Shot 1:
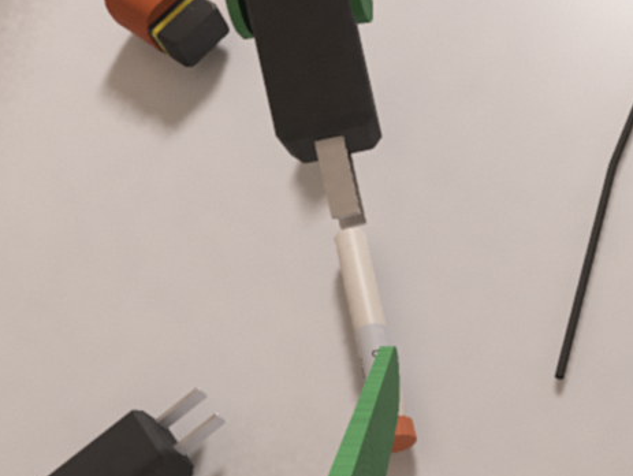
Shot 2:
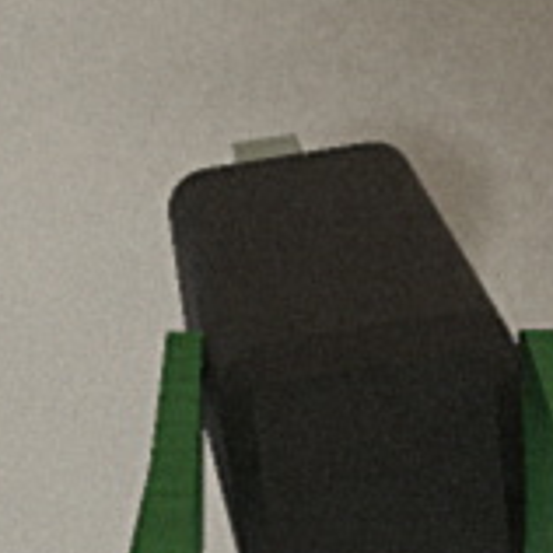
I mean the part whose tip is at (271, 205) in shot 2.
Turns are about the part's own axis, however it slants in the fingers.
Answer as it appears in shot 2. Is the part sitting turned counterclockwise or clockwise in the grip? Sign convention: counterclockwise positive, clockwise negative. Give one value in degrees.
+6.9

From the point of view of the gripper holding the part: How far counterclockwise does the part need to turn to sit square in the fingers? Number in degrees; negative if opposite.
-6.9

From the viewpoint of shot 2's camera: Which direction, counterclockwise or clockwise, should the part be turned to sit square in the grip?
Clockwise
